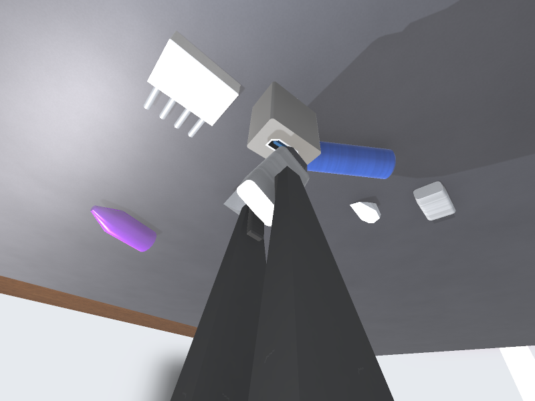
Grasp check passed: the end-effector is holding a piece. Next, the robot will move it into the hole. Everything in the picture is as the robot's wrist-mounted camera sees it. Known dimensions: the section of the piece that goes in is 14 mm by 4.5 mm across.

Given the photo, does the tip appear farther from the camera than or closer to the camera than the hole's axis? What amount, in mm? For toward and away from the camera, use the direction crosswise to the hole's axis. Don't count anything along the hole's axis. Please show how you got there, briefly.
Tip at (296, 158), hole at (284, 149)
Gap along the axis ≈ 3.3 mm
Pushed straight in, it lands at (296, 153)
Its miss has a component of 4.7 px farther from the camera
Scale that way ≈ 1.77 px/mm
Offset = 4.7 / 1.77 = 2.7 mm
Answer: 2.7 mm farther
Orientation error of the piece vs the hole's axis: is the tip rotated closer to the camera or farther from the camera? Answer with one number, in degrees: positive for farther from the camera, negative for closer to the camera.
21
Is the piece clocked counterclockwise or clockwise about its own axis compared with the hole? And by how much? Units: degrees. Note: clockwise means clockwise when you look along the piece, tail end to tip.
4 deg clockwise
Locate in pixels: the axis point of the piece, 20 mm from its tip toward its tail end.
(280, 178)
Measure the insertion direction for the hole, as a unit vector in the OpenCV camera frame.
[0.04, -0.78, 0.62]
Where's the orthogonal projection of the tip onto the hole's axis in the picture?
(284, 154)
